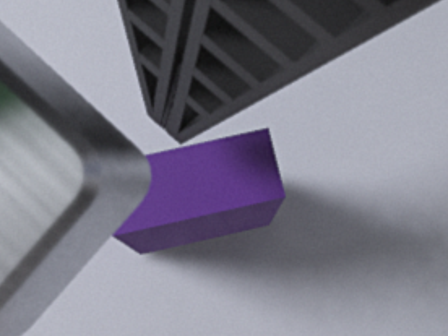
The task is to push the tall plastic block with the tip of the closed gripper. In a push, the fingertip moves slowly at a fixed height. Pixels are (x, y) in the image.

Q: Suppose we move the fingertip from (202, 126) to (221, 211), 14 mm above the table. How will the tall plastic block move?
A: It slides, and turns clockwise by about 40° (seen from above).

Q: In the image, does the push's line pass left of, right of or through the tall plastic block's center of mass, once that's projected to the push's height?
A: Right of it

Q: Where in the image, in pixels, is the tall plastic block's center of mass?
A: (195, 199)

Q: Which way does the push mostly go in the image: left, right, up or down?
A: down
